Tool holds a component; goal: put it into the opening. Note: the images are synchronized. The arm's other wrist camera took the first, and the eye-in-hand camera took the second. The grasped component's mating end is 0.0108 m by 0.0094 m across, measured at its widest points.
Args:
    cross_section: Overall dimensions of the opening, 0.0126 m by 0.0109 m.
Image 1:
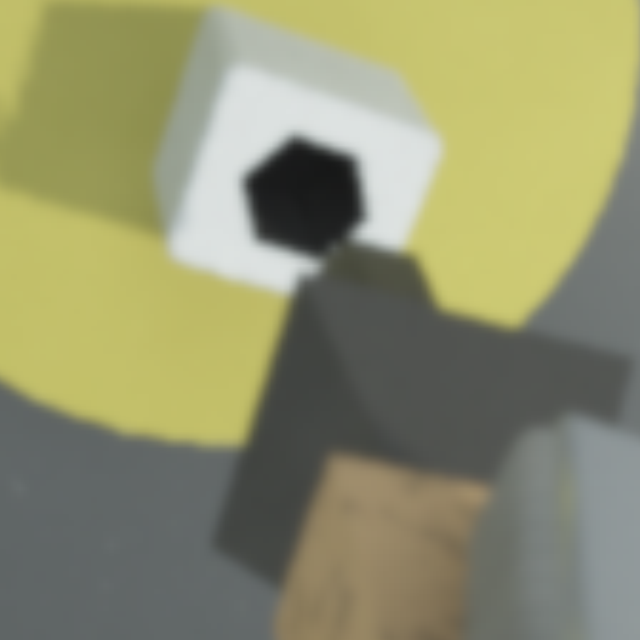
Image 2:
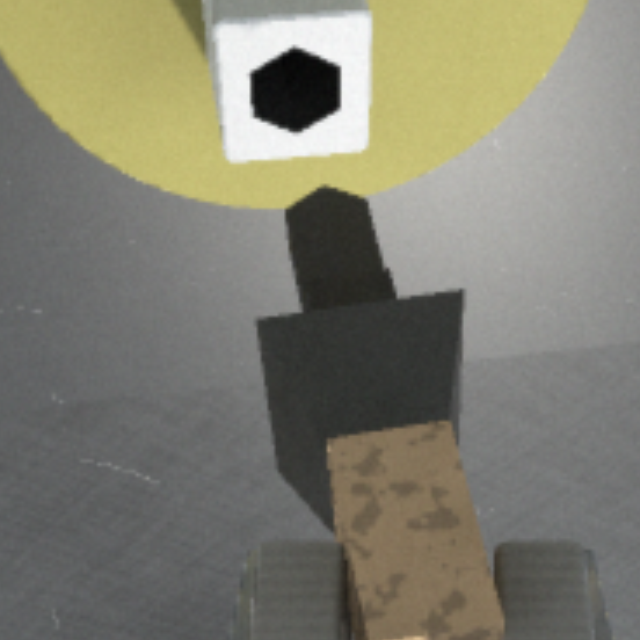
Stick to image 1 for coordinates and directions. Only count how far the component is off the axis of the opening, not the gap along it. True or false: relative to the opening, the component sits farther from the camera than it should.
True
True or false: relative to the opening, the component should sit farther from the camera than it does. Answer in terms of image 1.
False
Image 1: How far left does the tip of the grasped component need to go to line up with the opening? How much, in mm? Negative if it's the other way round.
1.6
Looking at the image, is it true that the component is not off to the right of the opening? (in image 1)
No
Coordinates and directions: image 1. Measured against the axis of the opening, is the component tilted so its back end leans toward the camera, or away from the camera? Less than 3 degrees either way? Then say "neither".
neither
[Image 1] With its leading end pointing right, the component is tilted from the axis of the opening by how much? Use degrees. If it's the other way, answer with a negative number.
1
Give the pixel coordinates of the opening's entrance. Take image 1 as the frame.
(305, 199)
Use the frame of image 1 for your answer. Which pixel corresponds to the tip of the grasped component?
(365, 295)
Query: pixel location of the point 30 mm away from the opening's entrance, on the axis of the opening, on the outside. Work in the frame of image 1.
(365, 350)
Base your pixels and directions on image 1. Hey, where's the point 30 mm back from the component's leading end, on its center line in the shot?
(435, 486)
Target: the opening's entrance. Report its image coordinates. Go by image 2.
(295, 91)
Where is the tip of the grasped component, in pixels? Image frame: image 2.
(326, 220)
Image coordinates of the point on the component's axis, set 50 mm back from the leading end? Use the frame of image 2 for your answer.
(409, 577)
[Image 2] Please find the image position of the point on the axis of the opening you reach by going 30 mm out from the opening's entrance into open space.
(335, 271)
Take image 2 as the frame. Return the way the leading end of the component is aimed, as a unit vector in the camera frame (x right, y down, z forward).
[-0.19, -0.84, 0.51]
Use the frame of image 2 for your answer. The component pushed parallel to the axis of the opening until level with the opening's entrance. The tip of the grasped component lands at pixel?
(300, 103)
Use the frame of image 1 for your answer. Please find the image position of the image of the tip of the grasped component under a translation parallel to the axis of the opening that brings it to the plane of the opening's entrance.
(325, 199)
